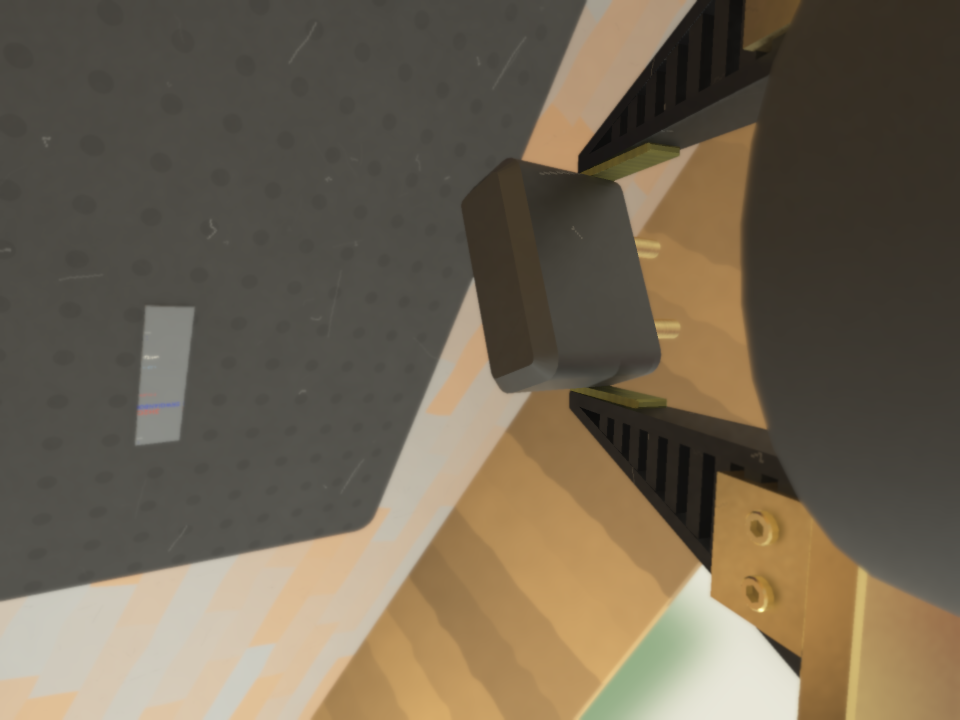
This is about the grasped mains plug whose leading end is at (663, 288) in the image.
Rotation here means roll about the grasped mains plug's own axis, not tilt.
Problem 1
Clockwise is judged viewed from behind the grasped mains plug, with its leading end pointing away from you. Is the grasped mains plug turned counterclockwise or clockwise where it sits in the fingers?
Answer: Counterclockwise
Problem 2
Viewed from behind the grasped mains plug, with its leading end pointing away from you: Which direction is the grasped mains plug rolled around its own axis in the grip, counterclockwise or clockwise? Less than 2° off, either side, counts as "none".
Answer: Counterclockwise
